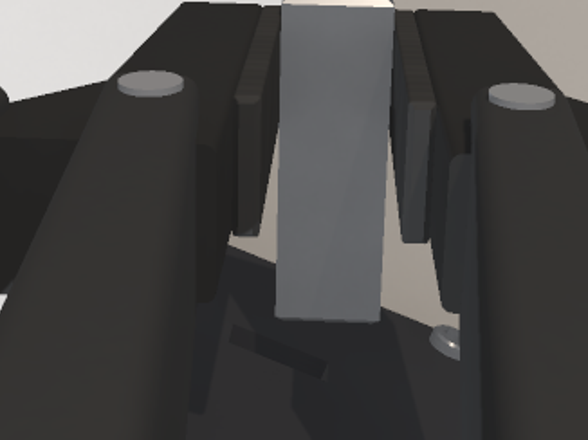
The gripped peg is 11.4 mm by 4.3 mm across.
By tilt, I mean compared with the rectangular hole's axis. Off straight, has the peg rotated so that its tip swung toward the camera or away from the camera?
Away from the camera
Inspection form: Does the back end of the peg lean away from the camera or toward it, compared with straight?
The back end leans 8° toward the camera.
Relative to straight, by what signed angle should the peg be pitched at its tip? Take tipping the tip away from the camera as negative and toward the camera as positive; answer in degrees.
+8°
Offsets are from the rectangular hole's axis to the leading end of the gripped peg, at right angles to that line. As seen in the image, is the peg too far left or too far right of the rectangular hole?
Too far right
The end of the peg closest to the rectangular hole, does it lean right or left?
It leans right.
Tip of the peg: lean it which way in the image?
Left
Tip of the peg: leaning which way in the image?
Right
